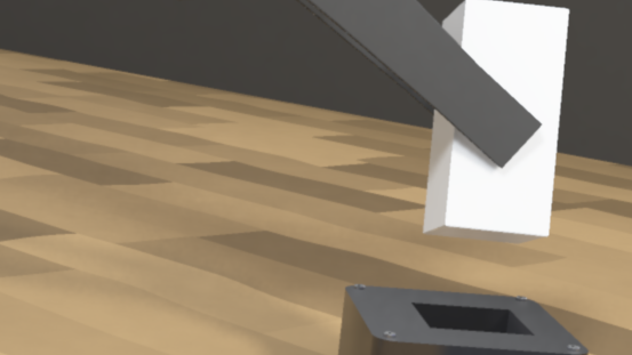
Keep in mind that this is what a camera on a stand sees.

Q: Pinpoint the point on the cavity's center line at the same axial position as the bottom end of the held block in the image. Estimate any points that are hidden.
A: [482, 234]
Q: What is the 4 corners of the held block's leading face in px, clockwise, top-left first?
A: [422, 234], [445, 225], [548, 236], [519, 244]
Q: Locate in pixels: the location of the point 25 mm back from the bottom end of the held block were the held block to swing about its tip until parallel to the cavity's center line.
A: [493, 162]
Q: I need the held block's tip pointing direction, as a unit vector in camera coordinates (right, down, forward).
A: [-0.10, 0.99, -0.04]
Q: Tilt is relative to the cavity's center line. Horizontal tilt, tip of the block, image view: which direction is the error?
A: Right
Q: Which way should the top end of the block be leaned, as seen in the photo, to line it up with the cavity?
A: Right
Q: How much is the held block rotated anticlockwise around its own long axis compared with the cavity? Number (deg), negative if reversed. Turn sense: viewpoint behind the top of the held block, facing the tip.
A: 0
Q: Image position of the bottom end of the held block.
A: [483, 235]
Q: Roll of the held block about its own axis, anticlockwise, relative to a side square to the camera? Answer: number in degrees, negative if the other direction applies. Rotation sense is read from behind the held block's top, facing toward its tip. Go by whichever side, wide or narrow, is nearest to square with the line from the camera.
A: +14
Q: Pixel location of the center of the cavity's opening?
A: [471, 318]
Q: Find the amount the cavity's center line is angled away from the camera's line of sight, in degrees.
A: 77°
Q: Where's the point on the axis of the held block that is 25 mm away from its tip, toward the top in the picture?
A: [490, 162]
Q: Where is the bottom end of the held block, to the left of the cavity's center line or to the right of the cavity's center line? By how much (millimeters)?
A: Right, 0.5 mm
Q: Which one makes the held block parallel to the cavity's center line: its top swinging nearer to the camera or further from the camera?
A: Nearer
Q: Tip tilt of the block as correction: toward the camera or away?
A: As correction, the tip should be tilted 16° away from the camera.
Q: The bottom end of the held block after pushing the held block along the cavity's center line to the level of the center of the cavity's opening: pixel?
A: [472, 319]
